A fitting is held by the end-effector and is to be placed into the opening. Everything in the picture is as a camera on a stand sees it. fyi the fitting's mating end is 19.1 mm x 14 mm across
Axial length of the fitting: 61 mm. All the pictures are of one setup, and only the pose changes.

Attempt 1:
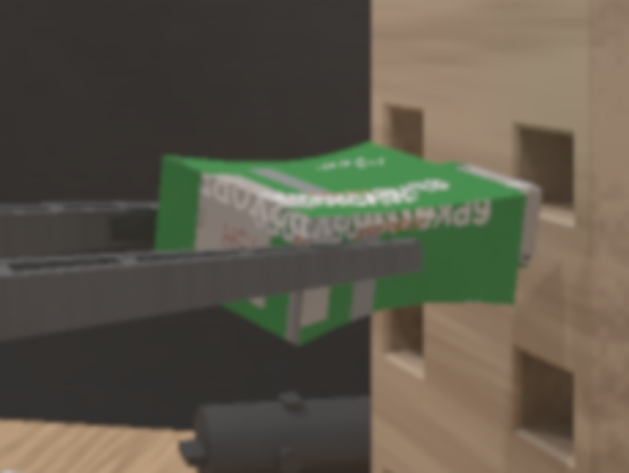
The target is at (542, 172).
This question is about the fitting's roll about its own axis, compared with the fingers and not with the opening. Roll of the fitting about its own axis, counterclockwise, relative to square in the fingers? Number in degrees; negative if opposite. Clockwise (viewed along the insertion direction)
-8

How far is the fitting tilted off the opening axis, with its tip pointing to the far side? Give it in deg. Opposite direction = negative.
19

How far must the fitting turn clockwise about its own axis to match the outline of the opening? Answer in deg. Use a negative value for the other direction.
-8
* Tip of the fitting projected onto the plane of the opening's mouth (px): (542, 208)

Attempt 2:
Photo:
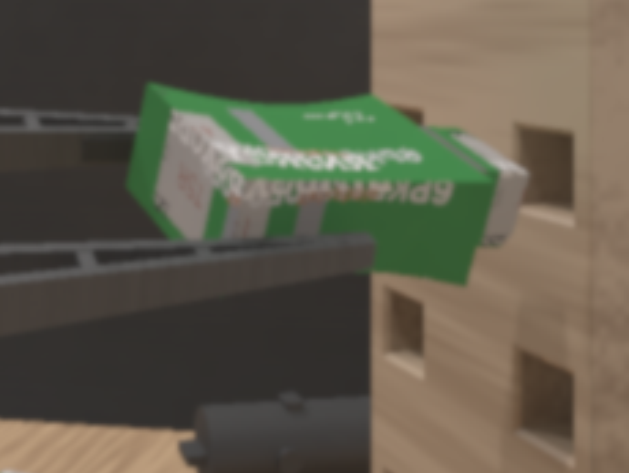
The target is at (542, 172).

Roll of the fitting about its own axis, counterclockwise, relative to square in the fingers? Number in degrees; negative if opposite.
1

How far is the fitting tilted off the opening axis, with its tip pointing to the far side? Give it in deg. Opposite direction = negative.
11

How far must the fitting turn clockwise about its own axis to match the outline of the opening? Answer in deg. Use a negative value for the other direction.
-18

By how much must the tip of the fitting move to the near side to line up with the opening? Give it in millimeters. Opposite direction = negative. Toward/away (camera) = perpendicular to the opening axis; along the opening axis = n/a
-1.2
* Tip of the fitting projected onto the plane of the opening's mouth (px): (546, 183)

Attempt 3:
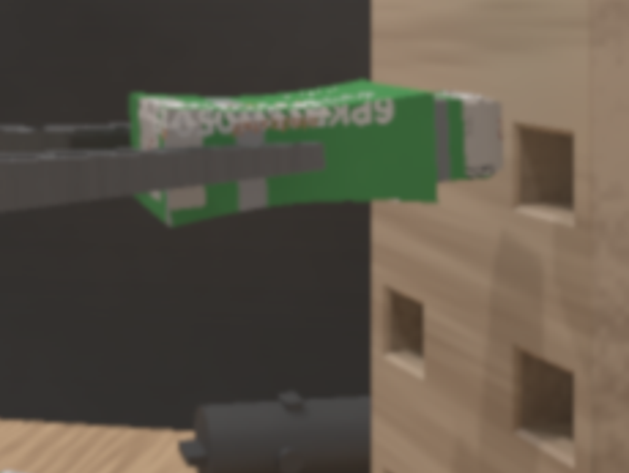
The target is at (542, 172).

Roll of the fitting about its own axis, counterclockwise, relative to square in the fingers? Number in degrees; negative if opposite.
0

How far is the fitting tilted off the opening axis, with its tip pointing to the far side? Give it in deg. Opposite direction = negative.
-5

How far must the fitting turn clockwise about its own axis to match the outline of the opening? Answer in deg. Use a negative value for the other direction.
0

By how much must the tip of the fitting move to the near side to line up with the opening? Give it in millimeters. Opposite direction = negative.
3.1
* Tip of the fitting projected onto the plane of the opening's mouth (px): (531, 130)

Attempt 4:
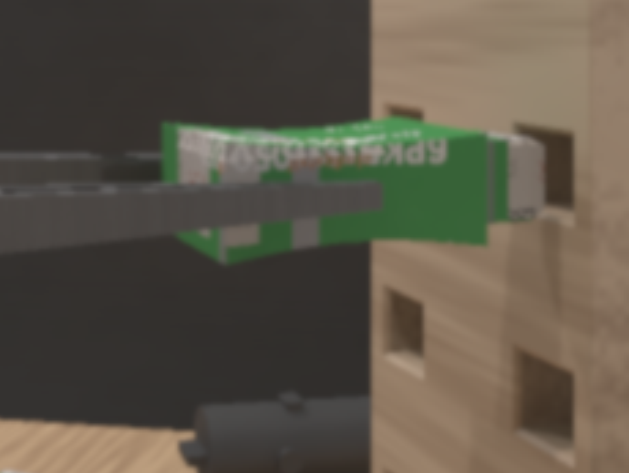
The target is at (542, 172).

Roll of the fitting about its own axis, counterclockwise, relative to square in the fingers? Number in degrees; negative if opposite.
0

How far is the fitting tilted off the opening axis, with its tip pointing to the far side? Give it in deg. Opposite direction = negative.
0

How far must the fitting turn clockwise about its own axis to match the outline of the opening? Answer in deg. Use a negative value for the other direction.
0

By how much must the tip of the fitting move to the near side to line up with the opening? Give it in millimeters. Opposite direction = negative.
0.0
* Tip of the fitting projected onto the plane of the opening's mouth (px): (542, 172)

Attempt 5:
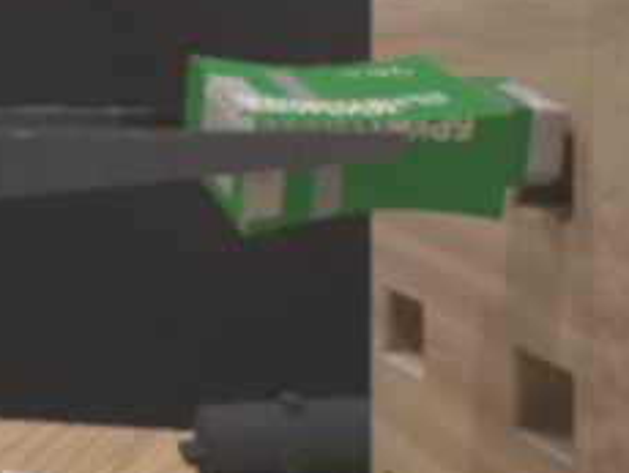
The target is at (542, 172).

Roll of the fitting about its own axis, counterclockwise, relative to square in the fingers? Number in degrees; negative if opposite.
-14

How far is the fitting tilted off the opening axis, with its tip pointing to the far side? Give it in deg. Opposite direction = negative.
0

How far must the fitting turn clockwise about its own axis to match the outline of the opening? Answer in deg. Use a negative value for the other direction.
-14

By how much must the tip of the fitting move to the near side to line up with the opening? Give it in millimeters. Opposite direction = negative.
-1.2
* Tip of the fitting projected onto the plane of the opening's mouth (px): (542, 128)

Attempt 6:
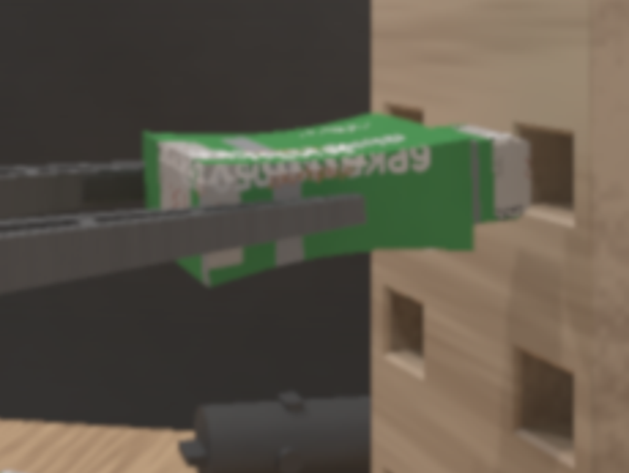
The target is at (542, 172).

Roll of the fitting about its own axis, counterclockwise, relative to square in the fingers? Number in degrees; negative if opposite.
0

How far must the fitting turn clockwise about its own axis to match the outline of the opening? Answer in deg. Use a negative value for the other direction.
-2

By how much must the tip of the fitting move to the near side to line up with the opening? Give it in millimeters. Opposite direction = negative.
-1.6
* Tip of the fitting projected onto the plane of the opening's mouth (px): (546, 166)

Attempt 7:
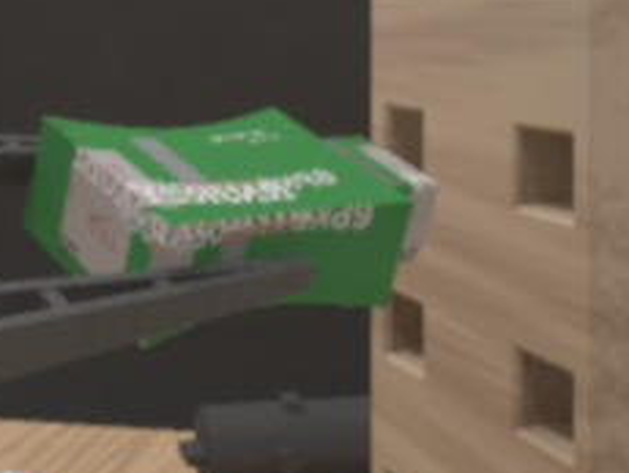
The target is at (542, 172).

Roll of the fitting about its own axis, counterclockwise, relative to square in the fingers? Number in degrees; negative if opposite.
0

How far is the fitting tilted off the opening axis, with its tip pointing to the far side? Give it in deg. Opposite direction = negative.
18

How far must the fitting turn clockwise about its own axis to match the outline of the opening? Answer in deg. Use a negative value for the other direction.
-19
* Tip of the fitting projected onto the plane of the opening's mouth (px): (542, 188)

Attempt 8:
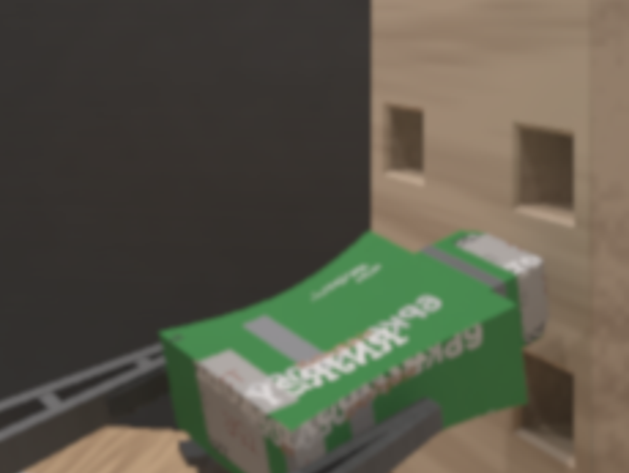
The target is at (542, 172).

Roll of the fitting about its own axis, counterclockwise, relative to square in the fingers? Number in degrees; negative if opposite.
0

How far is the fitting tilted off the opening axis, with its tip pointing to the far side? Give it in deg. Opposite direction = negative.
9

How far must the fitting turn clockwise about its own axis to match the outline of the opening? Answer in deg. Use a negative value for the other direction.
-13
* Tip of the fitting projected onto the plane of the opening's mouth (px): (542, 271)
